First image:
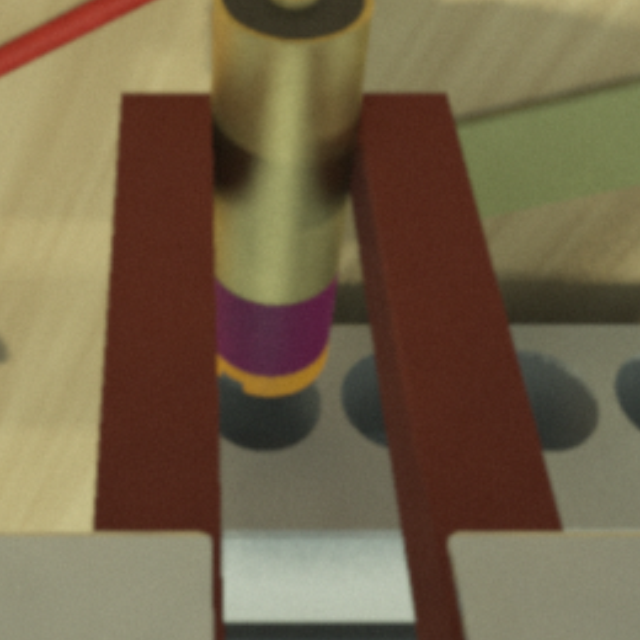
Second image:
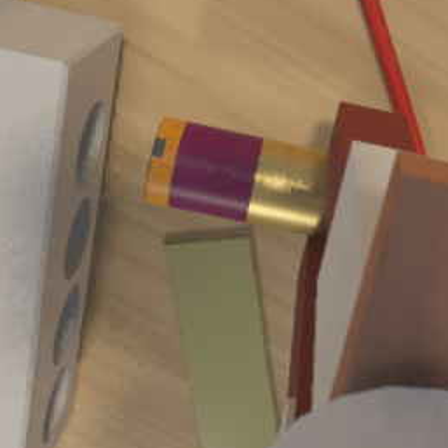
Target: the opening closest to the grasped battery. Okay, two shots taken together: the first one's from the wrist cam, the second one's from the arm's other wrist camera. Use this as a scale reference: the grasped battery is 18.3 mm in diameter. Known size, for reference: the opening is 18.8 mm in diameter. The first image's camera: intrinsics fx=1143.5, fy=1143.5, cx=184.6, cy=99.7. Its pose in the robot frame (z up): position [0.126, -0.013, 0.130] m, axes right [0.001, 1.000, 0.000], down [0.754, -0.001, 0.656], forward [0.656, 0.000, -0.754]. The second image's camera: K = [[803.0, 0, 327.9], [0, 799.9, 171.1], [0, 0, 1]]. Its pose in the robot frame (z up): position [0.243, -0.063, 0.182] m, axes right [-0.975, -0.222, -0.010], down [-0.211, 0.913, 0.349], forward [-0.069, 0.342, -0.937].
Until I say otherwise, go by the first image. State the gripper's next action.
It's lined up and straight, so push it straight in.
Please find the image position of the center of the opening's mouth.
(262, 399)
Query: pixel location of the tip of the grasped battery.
(266, 346)
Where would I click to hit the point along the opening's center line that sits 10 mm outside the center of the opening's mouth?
(265, 361)
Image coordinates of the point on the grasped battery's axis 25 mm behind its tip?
(275, 233)
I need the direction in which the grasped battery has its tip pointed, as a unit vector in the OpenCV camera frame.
[0.00, 0.76, 0.65]
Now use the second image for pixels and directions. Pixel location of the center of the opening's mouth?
(90, 145)
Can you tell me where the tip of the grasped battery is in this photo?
(156, 159)
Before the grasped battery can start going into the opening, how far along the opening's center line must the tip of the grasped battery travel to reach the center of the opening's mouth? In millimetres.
13.6 mm
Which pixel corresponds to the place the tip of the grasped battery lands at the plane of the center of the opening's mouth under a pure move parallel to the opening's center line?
(90, 145)
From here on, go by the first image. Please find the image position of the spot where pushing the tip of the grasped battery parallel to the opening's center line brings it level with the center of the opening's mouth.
(262, 398)
